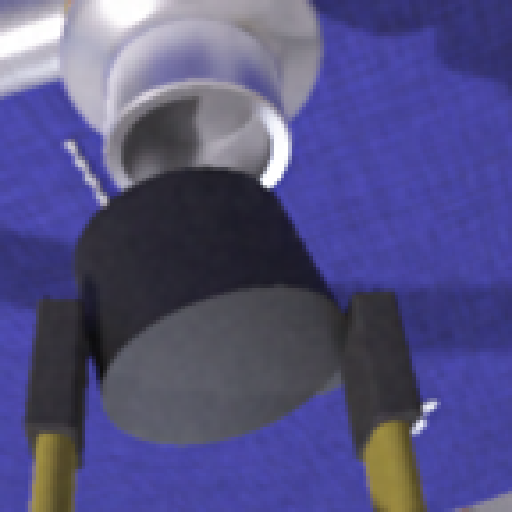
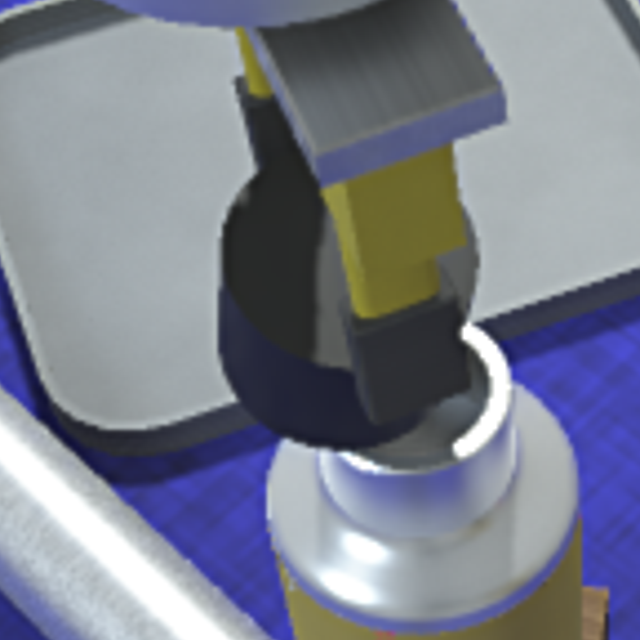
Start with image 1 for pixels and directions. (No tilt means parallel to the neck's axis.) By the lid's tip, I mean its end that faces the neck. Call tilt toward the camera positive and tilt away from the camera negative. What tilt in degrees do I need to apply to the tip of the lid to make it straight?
+5°
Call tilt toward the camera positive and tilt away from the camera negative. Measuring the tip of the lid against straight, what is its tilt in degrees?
-5°
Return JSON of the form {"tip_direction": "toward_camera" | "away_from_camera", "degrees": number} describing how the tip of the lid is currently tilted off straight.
{"tip_direction": "away_from_camera", "degrees": 5}
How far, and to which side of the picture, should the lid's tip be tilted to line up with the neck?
13° to the right
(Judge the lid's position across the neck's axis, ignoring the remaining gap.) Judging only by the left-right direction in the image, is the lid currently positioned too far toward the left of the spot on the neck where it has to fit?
Yes
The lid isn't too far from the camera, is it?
Yes, it is.
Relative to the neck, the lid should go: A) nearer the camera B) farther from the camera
A
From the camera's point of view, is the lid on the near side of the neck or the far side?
The far side.
